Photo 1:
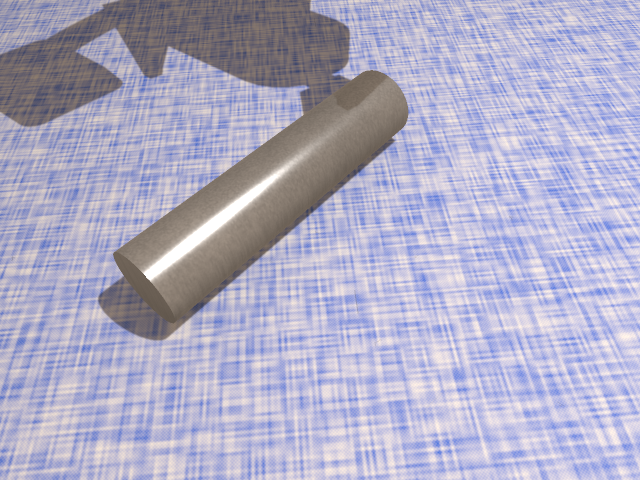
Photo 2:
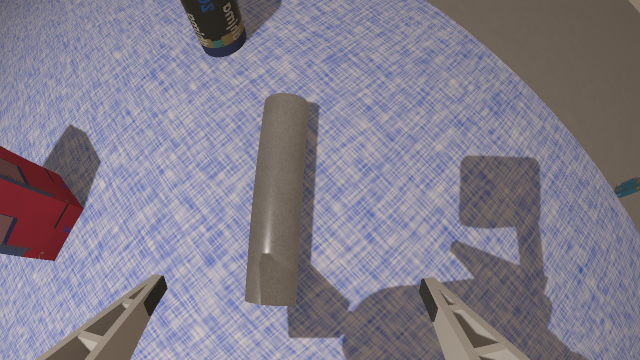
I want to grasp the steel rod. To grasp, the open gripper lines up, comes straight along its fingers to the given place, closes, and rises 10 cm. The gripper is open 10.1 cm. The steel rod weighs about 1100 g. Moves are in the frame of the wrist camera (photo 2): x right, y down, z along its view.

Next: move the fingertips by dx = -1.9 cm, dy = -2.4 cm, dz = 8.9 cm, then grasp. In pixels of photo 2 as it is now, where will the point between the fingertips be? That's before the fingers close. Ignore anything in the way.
(273, 205)

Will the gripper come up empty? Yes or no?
Yes

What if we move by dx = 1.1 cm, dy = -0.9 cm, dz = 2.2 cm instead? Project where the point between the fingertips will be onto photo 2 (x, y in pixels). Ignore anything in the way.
(317, 254)

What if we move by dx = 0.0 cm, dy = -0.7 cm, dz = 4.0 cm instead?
(296, 248)

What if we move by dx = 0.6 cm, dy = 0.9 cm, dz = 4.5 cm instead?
(308, 276)

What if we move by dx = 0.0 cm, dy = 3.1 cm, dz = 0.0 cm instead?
(290, 358)
